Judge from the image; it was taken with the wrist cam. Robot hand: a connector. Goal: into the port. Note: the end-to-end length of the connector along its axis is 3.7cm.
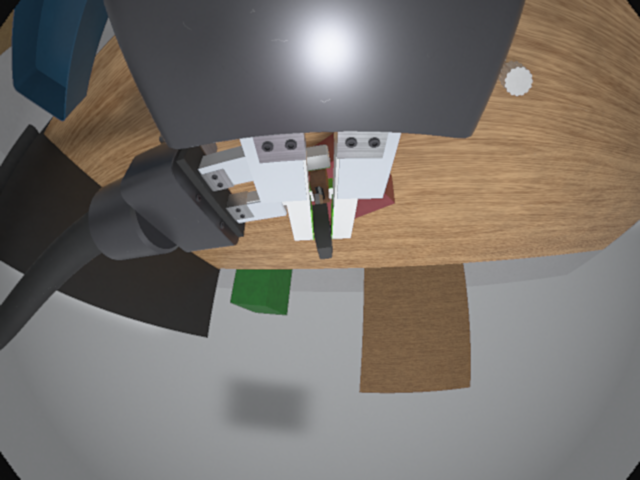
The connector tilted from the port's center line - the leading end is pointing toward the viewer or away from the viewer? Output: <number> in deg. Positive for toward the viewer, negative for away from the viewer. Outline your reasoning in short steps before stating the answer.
If it were straight, the connector would be seen about 52° from end-on
It's seen about 51° from end-on
Its rear end leans 52 - 51 = 1° toward the viewer, so its leading end points away from the viewer
Final answer: -1
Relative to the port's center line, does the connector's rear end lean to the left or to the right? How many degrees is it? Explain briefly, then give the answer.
Leading end at [319, 200]
30 mm back along its center line: [324, 242]
If it were straight, that would be at [321, 243]
The difference has a component of 2.6 px to the right
At about 1.81 px/mm, that's 2.6 / 1.81 = 1.4 mm
Its rear end leans asin(1.4 / 30) = 3° that way, so its leading end points to the left
Final answer: right, 3 degrees
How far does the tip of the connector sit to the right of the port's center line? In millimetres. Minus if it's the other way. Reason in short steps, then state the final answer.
Leading end at [319, 200], port at [320, 194]
Gap along the axis ≈ 3.2 mm
Pushed straight in, it lands at [319, 196]
Its miss has a component of 1.4 px to the left
Scale that way ≈ 1.61 px/mm
Offset = 1.4 / 1.61 = 0.9 mm
Final answer: -0.9
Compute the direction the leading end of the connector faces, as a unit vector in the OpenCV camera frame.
[-0.10, -0.86, 0.49]
